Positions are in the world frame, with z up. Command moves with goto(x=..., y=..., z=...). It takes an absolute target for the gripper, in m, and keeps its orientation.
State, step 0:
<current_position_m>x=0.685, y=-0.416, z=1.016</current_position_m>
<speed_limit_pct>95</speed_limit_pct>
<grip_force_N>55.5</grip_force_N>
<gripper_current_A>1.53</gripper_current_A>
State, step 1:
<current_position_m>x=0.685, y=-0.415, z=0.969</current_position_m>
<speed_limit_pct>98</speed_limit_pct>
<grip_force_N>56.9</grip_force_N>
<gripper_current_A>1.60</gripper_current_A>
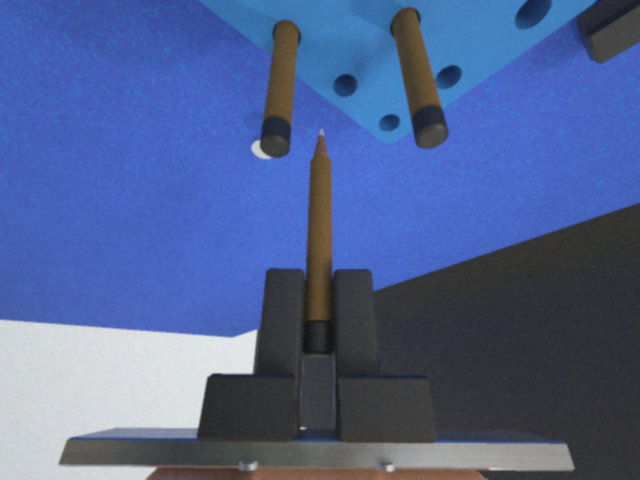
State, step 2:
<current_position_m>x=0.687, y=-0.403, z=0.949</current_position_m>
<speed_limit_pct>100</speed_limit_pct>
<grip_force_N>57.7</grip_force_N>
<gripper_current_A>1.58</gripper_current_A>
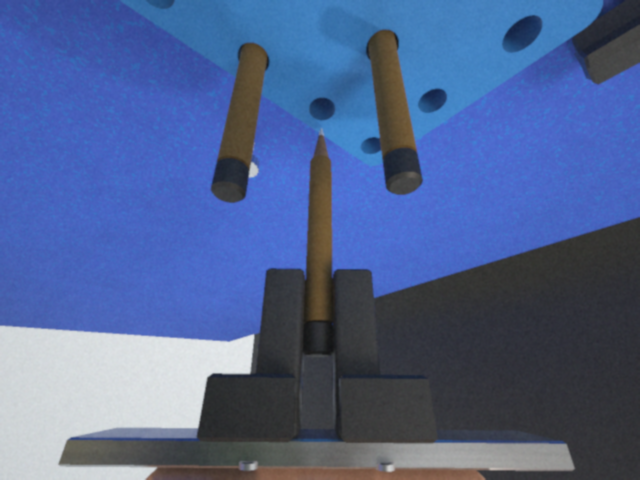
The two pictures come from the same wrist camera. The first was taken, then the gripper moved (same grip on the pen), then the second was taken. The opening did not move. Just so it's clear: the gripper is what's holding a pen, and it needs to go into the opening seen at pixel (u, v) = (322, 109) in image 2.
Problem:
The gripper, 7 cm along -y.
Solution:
goto(x=0.687, y=-0.473, z=0.949)
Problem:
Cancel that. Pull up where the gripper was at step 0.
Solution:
x=0.685, y=-0.416, z=1.016
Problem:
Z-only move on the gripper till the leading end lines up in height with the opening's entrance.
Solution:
goto(x=0.687, y=-0.403, z=0.947)
